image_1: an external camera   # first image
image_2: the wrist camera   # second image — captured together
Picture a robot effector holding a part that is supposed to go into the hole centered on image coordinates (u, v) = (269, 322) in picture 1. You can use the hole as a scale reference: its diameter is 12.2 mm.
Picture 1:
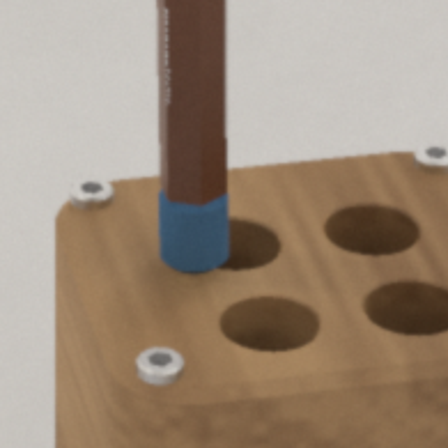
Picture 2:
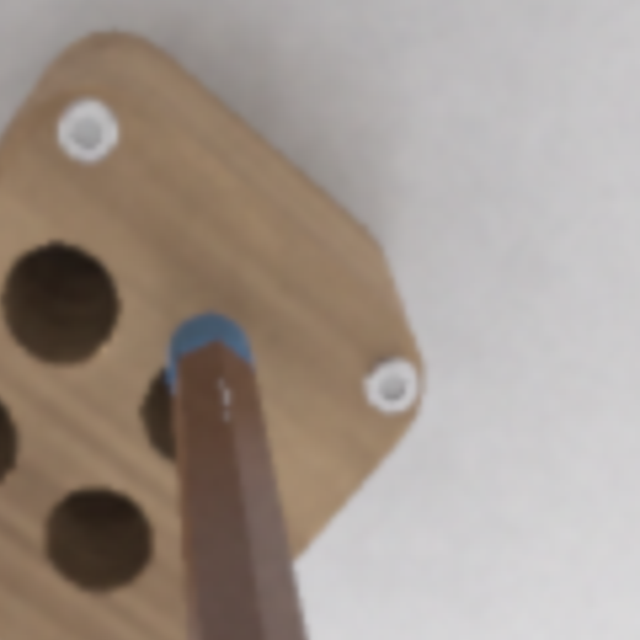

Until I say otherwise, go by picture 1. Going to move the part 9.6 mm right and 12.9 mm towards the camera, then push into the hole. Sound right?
Yes. It's already straight, so go ahead.

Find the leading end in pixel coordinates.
[194, 259]

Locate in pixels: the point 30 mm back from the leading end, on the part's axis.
[191, 50]

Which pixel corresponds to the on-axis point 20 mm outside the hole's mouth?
[274, 182]

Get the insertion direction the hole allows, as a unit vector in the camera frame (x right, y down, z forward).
[0.01, 0.89, 0.47]

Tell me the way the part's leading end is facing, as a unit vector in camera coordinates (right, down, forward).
[0.04, 0.89, 0.45]

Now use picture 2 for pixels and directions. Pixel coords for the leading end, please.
[209, 352]

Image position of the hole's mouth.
[60, 305]

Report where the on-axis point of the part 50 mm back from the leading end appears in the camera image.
[231, 528]

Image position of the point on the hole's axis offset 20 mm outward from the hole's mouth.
[45, 362]

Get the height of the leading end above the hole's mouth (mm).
0.3 mm

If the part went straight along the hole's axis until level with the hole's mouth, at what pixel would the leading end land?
[209, 352]

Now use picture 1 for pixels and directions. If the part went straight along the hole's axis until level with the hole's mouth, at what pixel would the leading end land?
[194, 261]
